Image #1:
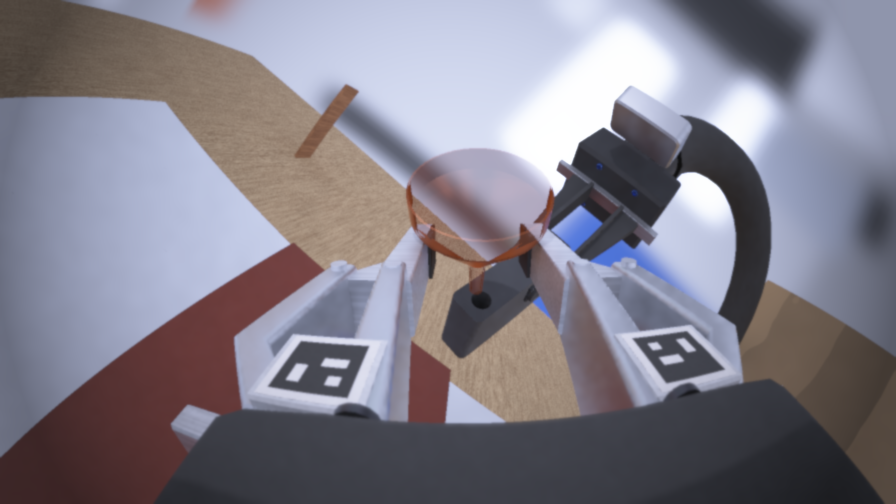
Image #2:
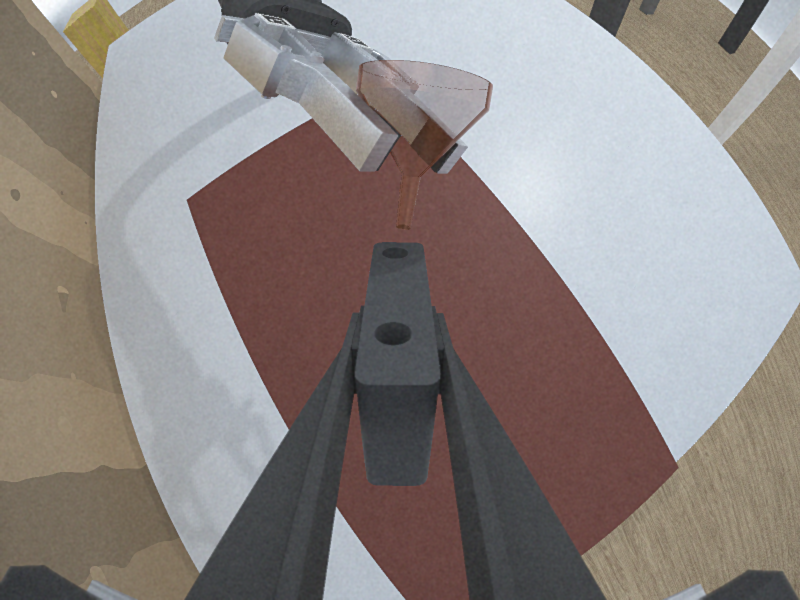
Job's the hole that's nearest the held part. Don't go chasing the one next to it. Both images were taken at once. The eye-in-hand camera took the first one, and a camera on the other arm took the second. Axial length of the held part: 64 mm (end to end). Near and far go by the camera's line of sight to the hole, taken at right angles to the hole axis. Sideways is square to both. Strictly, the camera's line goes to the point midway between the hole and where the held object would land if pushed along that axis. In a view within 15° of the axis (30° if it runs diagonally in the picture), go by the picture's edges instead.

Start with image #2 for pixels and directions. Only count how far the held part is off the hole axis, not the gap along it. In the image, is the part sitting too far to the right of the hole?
Yes
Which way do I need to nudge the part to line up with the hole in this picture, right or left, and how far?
Left, 3.3 mm
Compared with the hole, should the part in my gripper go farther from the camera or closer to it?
It should go closer to the camera.
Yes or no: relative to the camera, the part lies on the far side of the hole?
Yes
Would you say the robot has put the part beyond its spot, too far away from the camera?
Yes
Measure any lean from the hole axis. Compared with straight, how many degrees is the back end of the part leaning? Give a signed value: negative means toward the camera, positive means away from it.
+7°
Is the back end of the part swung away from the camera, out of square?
Yes
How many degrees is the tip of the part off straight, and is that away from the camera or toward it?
7°, toward the camera
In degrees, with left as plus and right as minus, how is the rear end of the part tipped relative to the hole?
-7°
